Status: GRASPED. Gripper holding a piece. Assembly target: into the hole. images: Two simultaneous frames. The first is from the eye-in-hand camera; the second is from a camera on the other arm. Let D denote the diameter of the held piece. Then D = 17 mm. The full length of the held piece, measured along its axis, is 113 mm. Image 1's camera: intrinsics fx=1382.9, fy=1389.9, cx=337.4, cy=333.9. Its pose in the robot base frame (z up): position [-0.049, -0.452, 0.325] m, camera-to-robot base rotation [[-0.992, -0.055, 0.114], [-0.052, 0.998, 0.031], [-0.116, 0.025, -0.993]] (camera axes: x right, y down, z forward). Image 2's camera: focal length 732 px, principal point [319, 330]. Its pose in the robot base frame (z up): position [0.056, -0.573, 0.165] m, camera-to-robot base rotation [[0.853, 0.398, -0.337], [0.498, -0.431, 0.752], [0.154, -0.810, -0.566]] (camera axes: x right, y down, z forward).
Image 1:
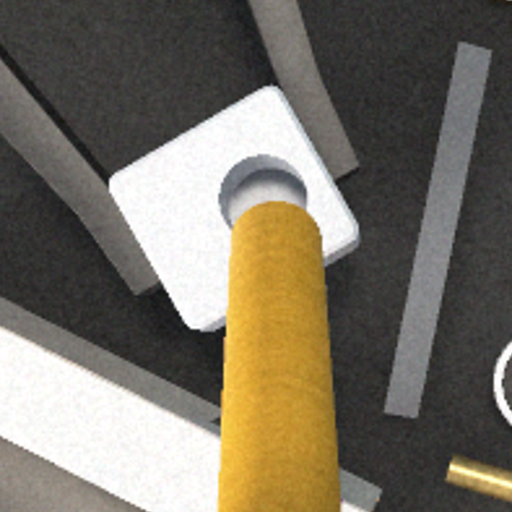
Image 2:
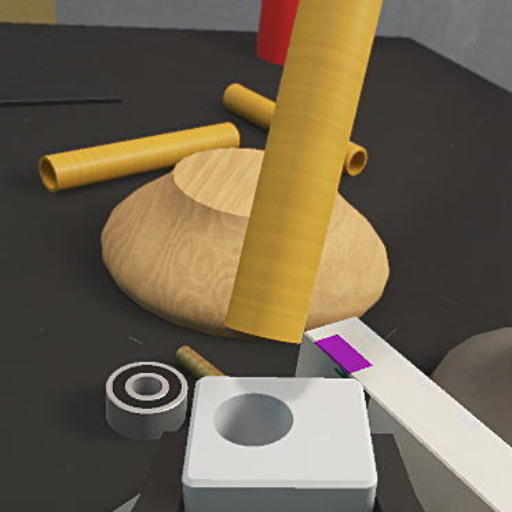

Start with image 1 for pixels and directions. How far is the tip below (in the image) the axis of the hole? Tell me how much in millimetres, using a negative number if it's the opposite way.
9.6
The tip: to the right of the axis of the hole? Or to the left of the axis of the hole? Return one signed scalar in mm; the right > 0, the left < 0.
3.6
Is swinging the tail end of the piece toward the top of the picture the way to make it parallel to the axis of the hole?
Yes
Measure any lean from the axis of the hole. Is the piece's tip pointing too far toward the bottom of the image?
No
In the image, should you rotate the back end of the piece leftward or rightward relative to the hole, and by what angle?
Leftward, 3.7°
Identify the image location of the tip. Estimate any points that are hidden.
[276, 242]
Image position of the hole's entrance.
[263, 199]
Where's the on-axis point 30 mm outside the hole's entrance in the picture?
[249, 180]
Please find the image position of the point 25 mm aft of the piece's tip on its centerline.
[277, 311]
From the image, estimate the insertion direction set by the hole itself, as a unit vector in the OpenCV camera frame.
[0.02, 0.01, 1.00]
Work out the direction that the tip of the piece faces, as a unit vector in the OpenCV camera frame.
[-0.04, -0.52, 0.85]
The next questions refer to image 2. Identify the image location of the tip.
[262, 333]
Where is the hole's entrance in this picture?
[253, 418]
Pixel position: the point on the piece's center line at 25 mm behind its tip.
[289, 220]
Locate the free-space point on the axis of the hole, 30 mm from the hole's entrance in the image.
[254, 301]
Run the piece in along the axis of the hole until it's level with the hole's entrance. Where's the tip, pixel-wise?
[261, 389]
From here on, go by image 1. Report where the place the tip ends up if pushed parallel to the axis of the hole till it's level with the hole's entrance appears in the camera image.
[281, 248]
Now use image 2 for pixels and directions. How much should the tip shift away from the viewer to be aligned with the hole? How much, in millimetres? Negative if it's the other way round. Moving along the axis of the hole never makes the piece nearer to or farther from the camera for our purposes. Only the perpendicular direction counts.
-10.1
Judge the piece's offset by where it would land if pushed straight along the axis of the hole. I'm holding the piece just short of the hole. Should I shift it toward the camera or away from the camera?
I should shift it toward the camera.
